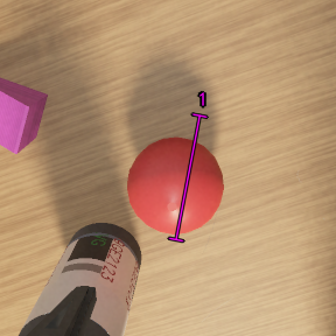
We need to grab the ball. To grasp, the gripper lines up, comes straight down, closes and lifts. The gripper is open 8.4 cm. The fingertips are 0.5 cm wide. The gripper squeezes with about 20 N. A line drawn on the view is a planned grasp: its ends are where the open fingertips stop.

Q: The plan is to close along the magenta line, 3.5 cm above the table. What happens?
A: It's held firmly, and lifts cleanly.
